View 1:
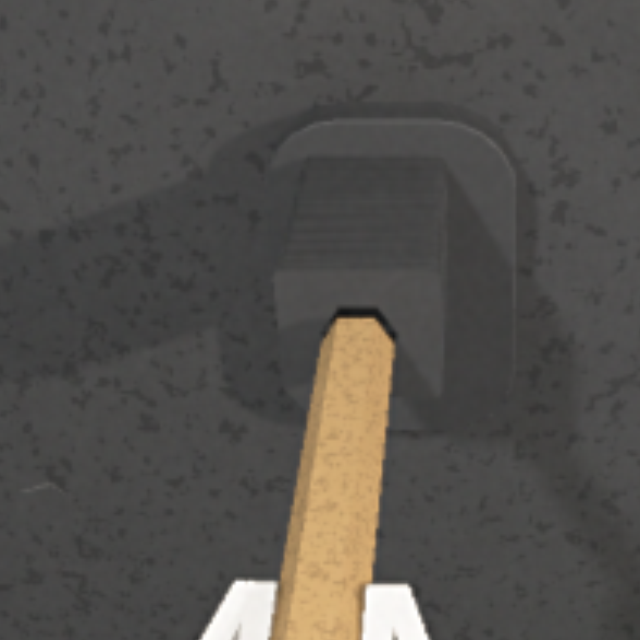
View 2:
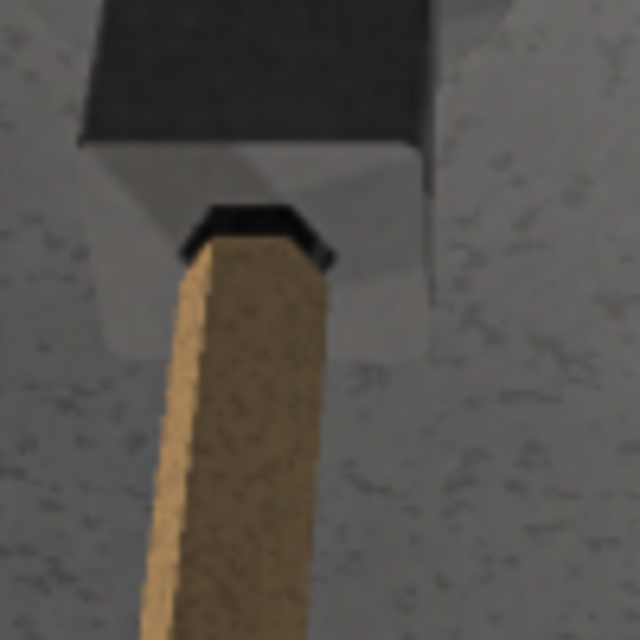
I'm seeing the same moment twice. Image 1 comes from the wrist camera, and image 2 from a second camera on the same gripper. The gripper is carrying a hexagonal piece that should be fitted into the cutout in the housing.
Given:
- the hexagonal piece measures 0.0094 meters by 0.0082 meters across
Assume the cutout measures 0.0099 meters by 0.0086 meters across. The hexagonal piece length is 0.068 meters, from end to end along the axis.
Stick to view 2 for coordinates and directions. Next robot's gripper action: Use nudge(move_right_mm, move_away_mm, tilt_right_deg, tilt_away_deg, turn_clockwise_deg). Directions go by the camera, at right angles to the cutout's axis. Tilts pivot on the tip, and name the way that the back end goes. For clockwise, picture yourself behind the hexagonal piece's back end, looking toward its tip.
nudge(-0.1, -0.1, 0, 0, 0)
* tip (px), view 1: (357, 344)
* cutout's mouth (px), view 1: (359, 336)
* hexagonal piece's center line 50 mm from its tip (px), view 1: (319, 627)
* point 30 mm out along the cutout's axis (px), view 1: (338, 486)
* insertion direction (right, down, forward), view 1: [0.00, -0.40, 0.92]
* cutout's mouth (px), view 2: (256, 256)
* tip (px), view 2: (255, 282)
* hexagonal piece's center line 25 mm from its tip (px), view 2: (225, 608)
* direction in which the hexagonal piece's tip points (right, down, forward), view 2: [0.00, -0.65, 0.76]
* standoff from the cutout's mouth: 2 mm
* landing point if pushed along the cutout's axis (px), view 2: (257, 257)
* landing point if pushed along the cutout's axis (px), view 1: (359, 335)
